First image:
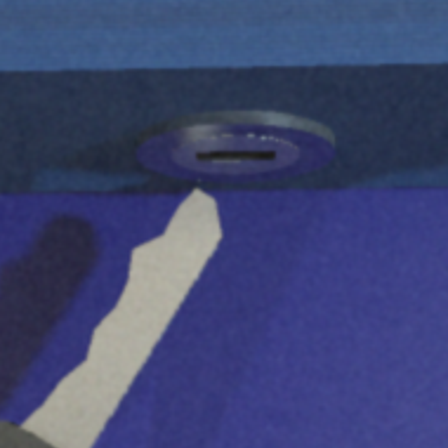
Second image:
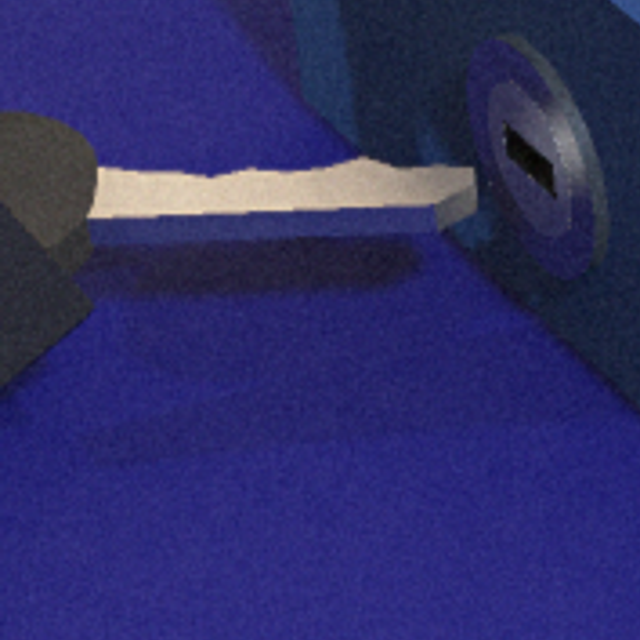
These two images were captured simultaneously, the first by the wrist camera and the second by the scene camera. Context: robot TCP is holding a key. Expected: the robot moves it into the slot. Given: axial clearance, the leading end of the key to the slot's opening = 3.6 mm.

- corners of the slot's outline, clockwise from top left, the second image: x=503, y=119, x=553, y=164, x=557, y=200, x=506, y=155
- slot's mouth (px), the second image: x=530, y=159
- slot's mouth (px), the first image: x=235, y=155
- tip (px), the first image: x=205, y=197
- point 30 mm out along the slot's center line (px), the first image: x=239, y=444
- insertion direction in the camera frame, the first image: [0.00, -0.97, 0.24]
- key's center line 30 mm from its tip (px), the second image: x=106, y=204
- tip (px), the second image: x=475, y=189
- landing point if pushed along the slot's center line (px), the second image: x=513, y=176
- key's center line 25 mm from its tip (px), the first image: x=80, y=395
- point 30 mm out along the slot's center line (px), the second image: x=196, y=275
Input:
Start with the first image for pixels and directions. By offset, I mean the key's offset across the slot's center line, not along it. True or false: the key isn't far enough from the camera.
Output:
False
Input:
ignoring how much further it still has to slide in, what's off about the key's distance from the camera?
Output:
it's too far
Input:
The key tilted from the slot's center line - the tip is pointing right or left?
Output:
right
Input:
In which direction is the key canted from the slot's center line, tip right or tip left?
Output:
right
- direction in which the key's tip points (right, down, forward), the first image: [0.52, -0.83, 0.17]
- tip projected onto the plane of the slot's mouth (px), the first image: x=205, y=165
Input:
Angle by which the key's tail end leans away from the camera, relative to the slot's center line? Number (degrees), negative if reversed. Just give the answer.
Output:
2
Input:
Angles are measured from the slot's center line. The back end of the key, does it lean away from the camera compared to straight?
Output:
Yes
